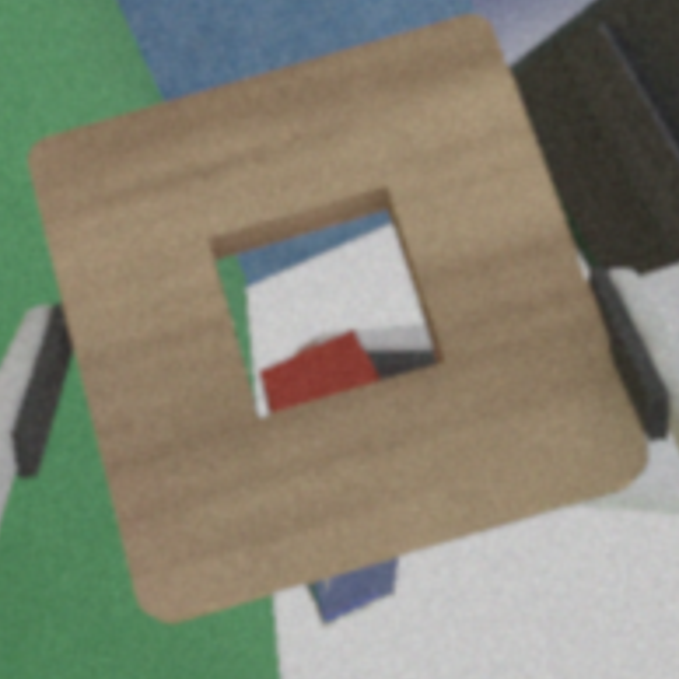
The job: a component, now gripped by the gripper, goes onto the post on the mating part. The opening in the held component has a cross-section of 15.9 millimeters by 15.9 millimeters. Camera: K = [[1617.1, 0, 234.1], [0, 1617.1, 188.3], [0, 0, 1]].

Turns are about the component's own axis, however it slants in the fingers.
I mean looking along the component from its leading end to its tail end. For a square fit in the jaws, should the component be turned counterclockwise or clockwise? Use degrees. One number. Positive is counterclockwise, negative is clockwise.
13
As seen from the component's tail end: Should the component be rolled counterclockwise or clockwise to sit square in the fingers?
clockwise
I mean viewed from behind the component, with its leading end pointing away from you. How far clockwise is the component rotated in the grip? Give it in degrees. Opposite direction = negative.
-13
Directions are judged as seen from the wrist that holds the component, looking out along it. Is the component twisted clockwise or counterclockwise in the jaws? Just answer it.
counterclockwise
